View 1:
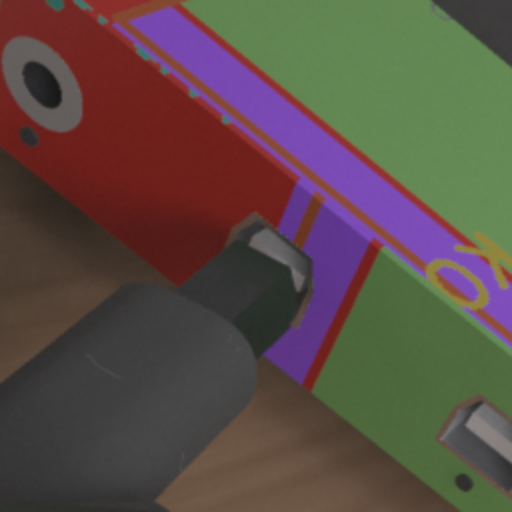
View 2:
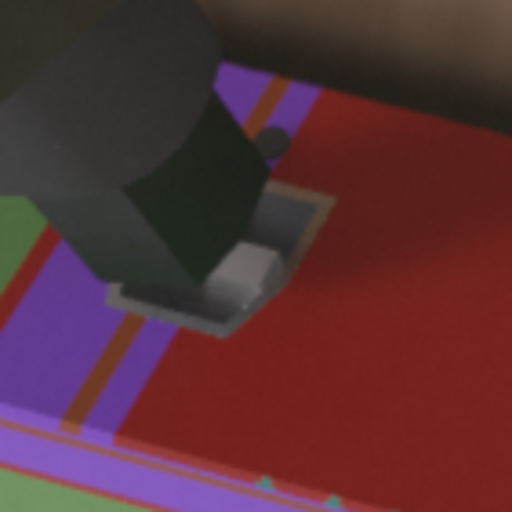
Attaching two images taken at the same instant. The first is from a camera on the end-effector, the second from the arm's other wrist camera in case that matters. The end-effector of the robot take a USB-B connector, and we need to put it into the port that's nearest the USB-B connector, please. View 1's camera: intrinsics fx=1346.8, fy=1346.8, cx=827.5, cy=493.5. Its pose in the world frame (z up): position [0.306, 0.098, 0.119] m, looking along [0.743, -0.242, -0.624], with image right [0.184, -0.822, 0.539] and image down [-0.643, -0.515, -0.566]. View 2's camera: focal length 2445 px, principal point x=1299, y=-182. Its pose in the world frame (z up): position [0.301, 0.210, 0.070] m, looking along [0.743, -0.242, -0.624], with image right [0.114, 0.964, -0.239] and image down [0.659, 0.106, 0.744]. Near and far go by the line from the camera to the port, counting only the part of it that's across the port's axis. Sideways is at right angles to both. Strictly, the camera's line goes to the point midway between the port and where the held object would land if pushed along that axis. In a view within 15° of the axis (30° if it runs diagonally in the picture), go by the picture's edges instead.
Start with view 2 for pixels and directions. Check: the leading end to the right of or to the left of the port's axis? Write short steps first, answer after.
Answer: Leading end at x=178, y=227, port at x=210, y=247
Gap along the axis ≈ 2.8 mm
Pushed straight in, it lands at x=192, y=252
Its miss has a component of 17.6 px to the left
Scale that way ≈ 20.34 px/mm
Offset = 17.6 / 20.34 = 0.9 mm
Answer: left
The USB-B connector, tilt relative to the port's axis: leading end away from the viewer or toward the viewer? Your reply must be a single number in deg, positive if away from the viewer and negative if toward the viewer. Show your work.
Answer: If it were straight, the USB-B connector would be seen about 35° from end-on
It's seen about 41° from end-on
Its tail end leans 41 - 35 = 6° away from the viewer, so its leading end points toward the viewer
Answer: -6
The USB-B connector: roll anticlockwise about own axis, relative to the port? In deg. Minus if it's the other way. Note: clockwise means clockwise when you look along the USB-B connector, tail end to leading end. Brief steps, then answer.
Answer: Across its leading end, its midline runs from x=151, y=287 to x=204, y=169
Matched to the port, that would run from x=142, y=286 to x=213, y=170
So it's rolled about 8° anticlockwise
Answer: 8
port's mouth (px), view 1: x=270, y=267
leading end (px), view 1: x=259, y=280
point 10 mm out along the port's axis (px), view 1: x=199, y=310
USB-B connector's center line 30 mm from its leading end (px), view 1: x=56, y=464
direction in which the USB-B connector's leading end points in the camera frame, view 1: [0.22, -0.61, 0.76]
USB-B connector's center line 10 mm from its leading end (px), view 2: x=96, y=123
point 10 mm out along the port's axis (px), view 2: x=157, y=152
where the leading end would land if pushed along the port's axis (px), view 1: x=278, y=268
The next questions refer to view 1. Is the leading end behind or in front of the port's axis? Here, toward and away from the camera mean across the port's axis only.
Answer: in front
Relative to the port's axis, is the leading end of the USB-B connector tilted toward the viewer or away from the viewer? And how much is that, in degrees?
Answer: away, 4°
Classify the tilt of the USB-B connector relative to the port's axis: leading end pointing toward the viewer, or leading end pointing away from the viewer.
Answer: away
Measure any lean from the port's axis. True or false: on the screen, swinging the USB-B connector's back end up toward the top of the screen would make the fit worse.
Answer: False
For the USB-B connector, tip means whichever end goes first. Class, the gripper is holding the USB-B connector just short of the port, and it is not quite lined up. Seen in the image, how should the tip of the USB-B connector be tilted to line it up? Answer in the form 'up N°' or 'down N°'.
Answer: down 8°
